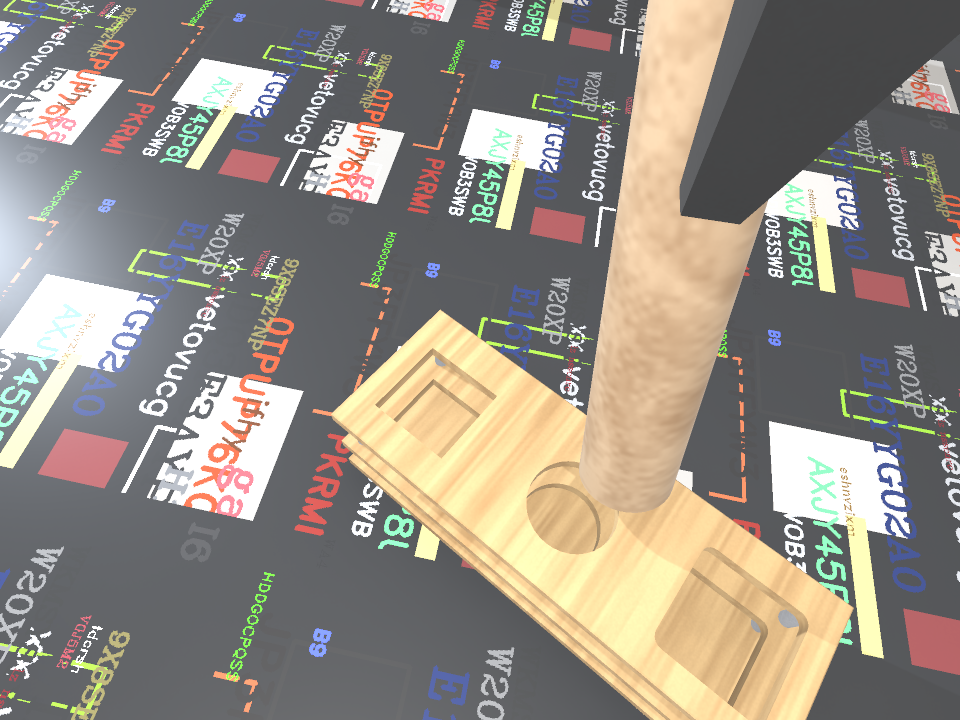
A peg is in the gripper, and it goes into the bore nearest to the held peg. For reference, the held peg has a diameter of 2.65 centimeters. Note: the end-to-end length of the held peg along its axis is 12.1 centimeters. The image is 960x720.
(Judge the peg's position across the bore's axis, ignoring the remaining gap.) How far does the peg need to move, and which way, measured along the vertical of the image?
7.9 mm toward the bottom
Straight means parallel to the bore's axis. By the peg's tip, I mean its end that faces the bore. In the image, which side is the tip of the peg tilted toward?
Right
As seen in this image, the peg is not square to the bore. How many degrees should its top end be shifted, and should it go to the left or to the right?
4.4 degrees, to the right
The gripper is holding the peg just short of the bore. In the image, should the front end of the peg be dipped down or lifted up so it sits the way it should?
up
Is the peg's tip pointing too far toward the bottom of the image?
Yes
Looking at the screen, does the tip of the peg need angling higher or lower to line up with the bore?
Higher
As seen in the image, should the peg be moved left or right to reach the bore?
Left
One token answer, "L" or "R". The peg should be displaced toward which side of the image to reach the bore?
L
